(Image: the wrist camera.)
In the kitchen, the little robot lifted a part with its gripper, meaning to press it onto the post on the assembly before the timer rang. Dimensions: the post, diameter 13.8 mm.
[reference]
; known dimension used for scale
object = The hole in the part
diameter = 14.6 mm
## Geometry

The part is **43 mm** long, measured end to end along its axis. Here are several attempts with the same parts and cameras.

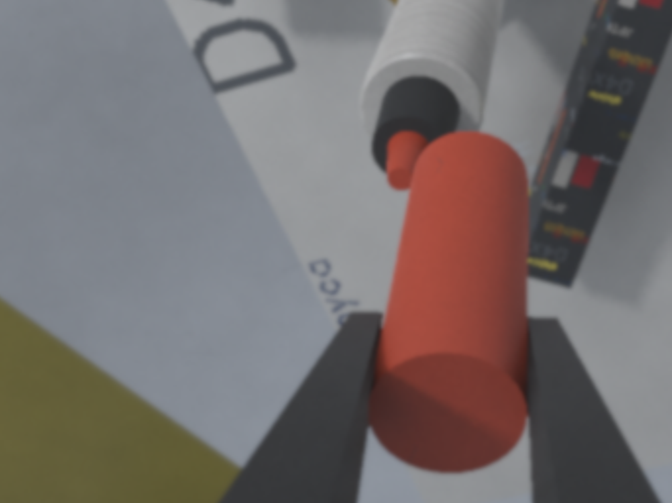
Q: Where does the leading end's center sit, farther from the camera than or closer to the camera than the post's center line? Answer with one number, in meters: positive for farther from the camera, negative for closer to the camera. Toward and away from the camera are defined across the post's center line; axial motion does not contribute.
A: -0.0076

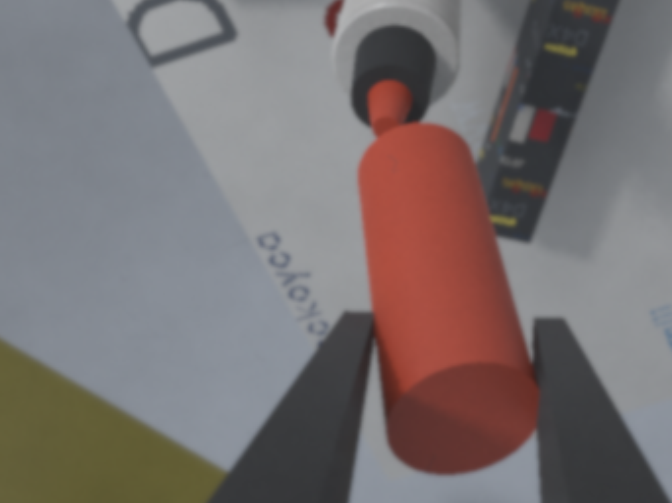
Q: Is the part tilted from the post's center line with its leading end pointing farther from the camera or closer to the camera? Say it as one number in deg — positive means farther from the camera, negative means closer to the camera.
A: -2
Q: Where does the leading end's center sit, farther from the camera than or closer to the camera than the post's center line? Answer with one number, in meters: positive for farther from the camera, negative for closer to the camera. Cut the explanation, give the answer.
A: 0.0009
